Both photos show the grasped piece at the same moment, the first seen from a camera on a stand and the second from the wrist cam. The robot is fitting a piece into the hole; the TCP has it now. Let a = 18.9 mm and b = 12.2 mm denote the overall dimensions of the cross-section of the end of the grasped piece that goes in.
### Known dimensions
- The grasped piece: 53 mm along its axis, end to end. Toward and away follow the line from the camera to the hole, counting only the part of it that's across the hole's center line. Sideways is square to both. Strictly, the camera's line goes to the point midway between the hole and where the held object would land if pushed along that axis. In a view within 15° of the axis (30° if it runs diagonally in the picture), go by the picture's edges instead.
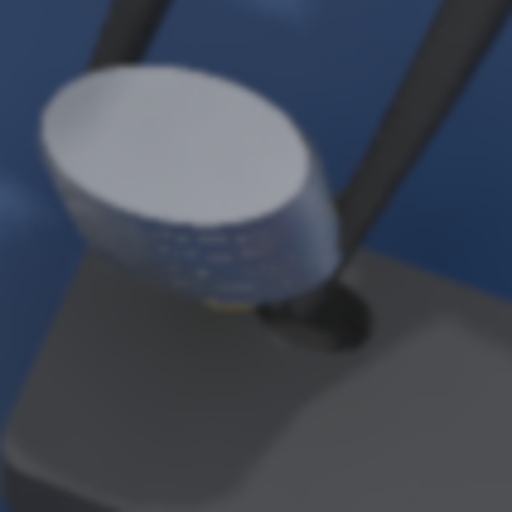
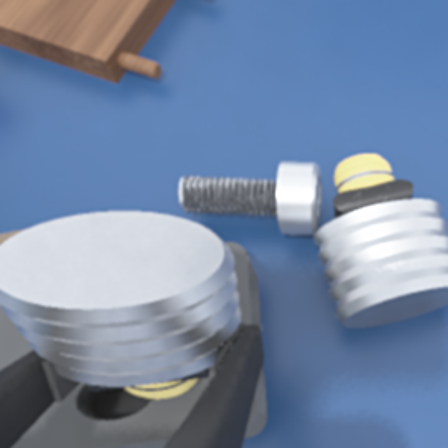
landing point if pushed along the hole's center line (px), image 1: (227, 286)
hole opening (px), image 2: (115, 395)
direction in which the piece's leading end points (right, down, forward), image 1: [0.18, 0.51, 0.84]
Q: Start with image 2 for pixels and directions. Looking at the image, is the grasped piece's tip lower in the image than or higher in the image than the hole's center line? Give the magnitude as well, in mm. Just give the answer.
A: 9 mm higher
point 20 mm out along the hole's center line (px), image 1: (324, 247)
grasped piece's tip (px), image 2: (164, 380)
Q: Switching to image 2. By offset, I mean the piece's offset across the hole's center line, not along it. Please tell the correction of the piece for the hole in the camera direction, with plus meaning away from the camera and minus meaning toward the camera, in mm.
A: +10 mm
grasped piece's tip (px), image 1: (228, 276)
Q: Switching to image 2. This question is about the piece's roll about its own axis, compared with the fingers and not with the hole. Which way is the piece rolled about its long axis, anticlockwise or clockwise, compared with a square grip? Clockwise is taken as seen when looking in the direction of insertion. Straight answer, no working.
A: anticlockwise
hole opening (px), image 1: (312, 310)
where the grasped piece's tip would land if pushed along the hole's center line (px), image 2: (168, 383)
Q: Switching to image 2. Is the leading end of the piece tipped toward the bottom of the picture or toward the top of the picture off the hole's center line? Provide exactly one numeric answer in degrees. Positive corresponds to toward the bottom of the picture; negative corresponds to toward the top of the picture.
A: 14
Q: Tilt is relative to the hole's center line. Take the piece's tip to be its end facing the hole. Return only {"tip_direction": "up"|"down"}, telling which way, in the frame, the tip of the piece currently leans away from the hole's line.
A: {"tip_direction": "down"}
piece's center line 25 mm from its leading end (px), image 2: (144, 332)
